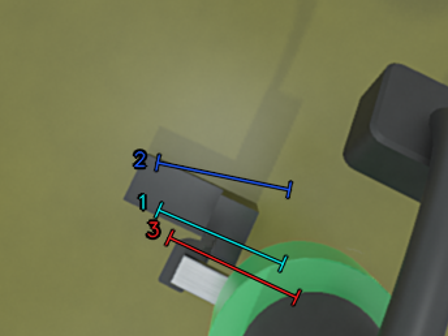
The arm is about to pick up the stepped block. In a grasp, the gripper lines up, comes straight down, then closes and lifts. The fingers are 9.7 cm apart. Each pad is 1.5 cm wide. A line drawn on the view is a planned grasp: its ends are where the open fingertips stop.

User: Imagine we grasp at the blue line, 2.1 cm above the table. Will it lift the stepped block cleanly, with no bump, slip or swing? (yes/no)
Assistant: no
